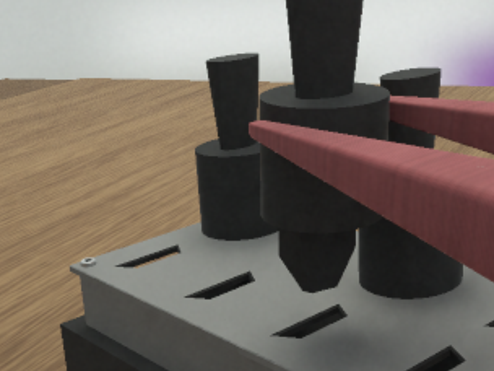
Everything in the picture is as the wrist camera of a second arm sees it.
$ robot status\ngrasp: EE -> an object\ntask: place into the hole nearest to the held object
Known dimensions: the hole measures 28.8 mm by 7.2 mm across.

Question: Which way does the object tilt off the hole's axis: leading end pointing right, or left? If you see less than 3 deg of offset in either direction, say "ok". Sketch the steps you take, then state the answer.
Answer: Leading end at x=322, y=288
50 mm back along its center line: x=323, y=130
If it were straight, that would be at x=316, y=129
The difference has a component of 7.1 px right
At about 3.5 px/mm, that's 7.1 / 3.5 = 2.0 mm
Its tail end leans asin(2.0 / 50) = 2° that way, so its leading end points left
=> ok

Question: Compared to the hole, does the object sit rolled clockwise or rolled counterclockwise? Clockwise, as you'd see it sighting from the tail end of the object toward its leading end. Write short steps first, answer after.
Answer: Across its leading end, its midline runs from x=305, y=292 to x=338, y=284
Matched to the hole, that would run from x=308, y=294 to x=335, y=282
So it's rolled about 13° clockwise
=> Clockwise

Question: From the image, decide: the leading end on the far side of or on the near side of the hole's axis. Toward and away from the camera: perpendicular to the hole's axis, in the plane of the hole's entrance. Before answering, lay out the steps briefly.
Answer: Leading end at x=322, y=288, hole at x=315, y=322
Gap along the axis ≈ 12.9 mm
Pushed straight in, it lands at x=323, y=326
Its miss has a component of 3.5 px to the near side
Scale that way ≈ 1.41 px/mm
Offset = 3.5 / 1.41 = 2.5 mm
=> Near side

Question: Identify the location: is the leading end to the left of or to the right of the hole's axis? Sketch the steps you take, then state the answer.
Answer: Leading end at x=322, y=288, hole at x=315, y=322
Gap along the axis ≈ 12.9 mm
Pushed straight in, it lands at x=323, y=326
Its miss has a component of 8.2 px right
Scale that way ≈ 3.2 px/mm
Offset = 8.2 / 3.2 = 2.6 mm
=> Right
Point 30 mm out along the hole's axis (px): x=311, y=233
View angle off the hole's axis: 64 deg
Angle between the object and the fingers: 91 deg
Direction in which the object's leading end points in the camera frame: [0.03, 0.93, 0.36]
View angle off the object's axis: 65 deg
